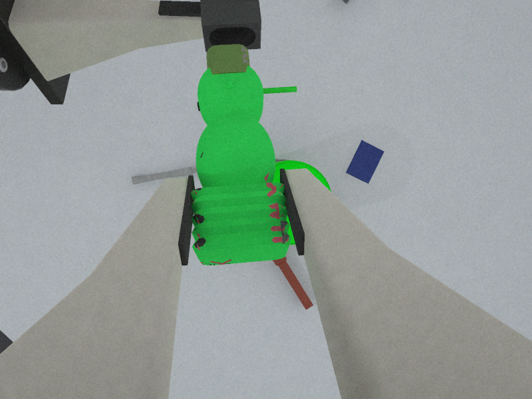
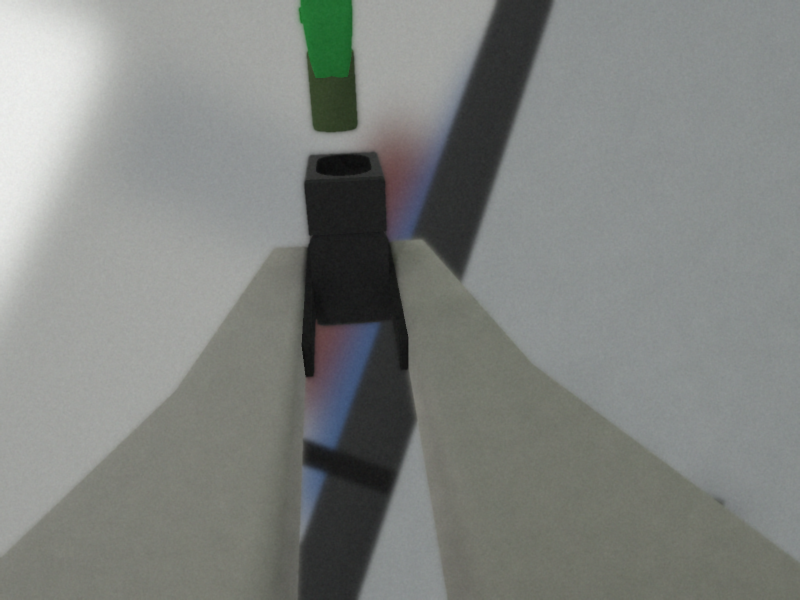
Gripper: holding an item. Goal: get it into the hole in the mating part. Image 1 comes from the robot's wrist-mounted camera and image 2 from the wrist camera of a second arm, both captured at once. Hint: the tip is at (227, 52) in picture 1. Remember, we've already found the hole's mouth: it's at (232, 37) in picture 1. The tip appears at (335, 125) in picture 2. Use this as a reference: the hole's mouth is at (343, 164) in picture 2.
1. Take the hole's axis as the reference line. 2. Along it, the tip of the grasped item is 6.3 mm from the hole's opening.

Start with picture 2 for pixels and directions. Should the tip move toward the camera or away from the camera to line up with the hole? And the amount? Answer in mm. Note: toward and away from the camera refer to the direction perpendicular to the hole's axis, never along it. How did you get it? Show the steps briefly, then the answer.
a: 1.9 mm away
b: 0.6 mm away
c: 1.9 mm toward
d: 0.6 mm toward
Picture 2: tip at (335, 125), hole at (343, 164)
Picture 1: tip at (227, 52), hole at (232, 37)
Let g be the gap along the axis, d the offset away from picture 2's camera, and s the offset to the right in picture 2
s ≈ -0.8 mm
In picture 2 it looks 5.7 mm out along the axis: 0.97 g + 0.22 d = 5.7
In picture 1 it looks -1.9 mm across the axis (right is positive): 1.0 d - 0.02 s = -1.9
Solving: g = 6.3 mm, d = -1.9 mm
=> a

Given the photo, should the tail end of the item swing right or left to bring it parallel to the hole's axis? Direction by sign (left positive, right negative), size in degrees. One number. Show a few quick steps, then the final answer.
Tip at (335, 125)
10 mm back along its center line: (330, 52)
If it were straight, that would be at (330, 52)
The difference has a component of 0.0 px left
At about 7.11 px/mm, that's 0.0 / 7.11 = 0.0 mm
Its tail end leans asin(0.0 / 10) = 0° that way
=> 0

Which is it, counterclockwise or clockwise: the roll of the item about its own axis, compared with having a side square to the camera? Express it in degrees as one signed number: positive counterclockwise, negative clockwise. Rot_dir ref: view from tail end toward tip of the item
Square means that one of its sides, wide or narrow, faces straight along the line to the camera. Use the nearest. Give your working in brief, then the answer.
Across its tip, its midline runs from (314, 126) to (356, 124)
Square to the camera, that would run from (314, 126) to (356, 124)
So it's rolled about 0°
=> 0

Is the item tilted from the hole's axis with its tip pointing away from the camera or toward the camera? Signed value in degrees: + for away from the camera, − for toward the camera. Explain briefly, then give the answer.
If it were straight, the item would be seen about 80° from end-on
It's seen about 80° from end-on
Its tail end leans 80 - 80 = 0°
=> 0
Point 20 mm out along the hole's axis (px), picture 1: (237, 90)
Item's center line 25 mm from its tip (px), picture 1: (232, 122)
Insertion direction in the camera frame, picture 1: [-0.10, -0.92, 0.37]
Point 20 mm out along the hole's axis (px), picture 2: (334, 23)
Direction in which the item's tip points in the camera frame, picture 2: [0.03, 0.90, 0.43]
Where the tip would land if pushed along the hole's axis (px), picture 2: (338, 167)
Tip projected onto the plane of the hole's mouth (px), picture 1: (226, 36)

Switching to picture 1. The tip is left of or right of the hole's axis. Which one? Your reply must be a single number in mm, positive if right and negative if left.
-1.9

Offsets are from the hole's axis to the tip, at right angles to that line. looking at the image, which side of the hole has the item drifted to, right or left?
left
